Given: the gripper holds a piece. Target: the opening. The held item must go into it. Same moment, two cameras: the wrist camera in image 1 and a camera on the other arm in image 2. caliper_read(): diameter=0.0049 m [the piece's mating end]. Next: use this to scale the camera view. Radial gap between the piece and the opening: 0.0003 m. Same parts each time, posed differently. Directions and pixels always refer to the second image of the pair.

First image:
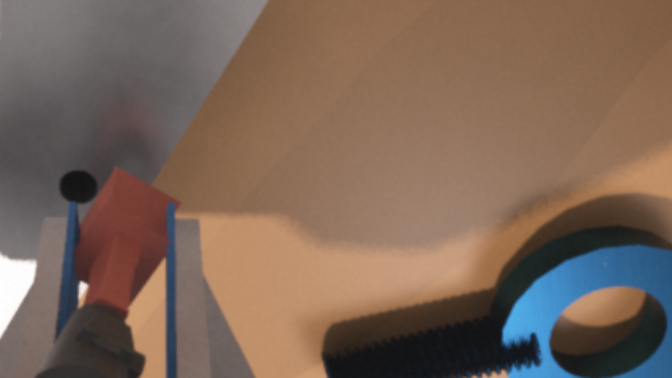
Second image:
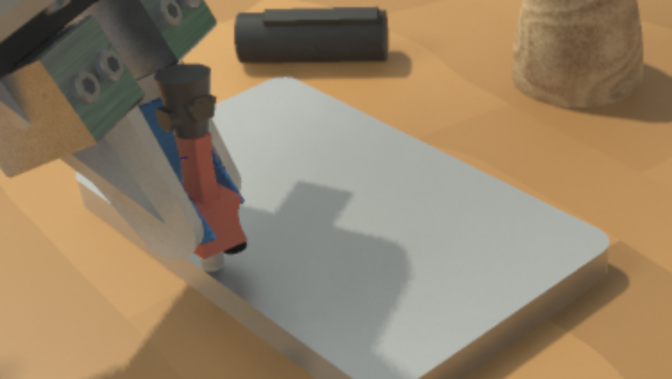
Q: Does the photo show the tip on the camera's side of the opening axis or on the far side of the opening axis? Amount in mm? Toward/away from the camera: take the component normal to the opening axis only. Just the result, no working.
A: Camera's side, 6.9 mm
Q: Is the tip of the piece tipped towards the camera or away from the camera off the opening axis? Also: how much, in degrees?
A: Towards, 6°
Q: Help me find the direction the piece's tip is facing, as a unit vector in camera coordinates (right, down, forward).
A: [0.06, 0.86, 0.51]
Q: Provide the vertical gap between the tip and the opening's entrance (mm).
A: 1.0 mm

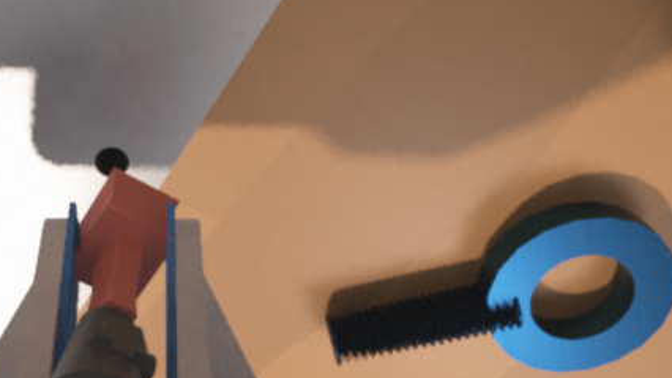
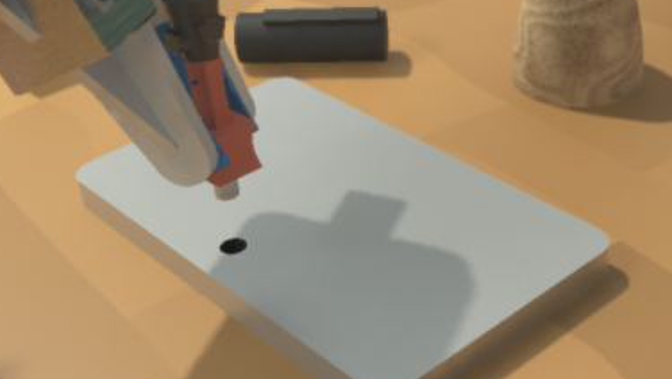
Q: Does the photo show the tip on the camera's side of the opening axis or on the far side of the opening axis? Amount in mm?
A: Camera's side, 4.7 mm
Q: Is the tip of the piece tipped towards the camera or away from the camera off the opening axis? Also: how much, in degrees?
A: Towards, 4°
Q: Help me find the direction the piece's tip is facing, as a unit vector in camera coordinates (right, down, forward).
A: [0.09, 0.83, 0.55]
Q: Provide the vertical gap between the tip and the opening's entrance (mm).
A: 15.8 mm

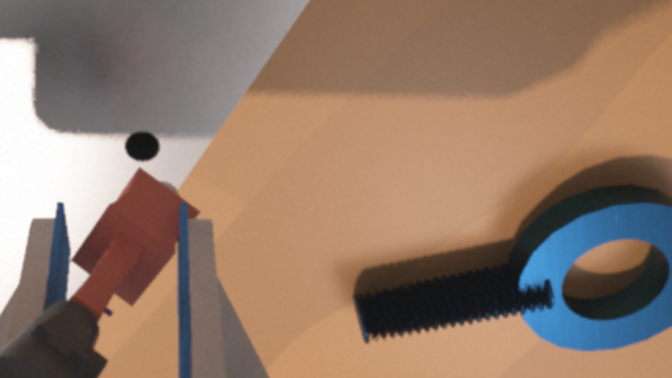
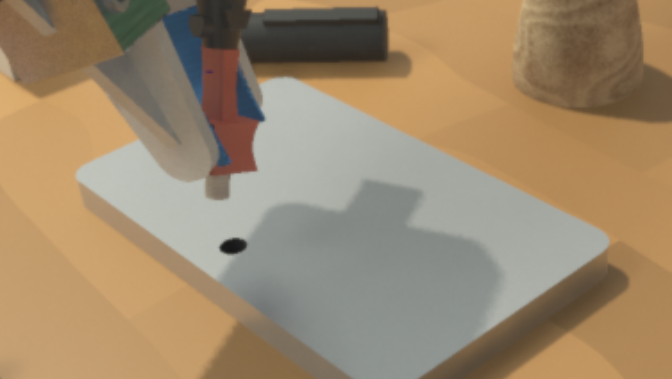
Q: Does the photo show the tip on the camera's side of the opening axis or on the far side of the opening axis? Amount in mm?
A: Camera's side, 3.5 mm
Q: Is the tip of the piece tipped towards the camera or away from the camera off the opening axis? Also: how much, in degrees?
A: Towards, 18°
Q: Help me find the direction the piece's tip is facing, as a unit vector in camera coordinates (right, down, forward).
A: [-0.07, 0.95, 0.30]
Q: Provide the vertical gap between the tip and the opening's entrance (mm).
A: 14.9 mm
